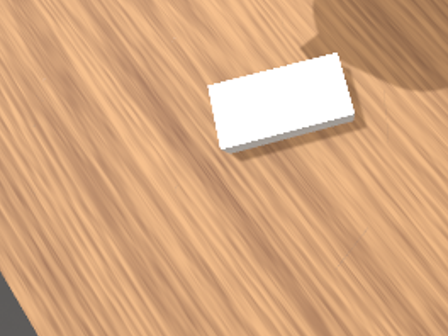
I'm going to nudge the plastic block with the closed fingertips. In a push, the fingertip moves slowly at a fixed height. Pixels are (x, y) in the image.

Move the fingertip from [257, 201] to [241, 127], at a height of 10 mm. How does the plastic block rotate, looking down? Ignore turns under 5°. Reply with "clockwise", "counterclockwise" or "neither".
clockwise
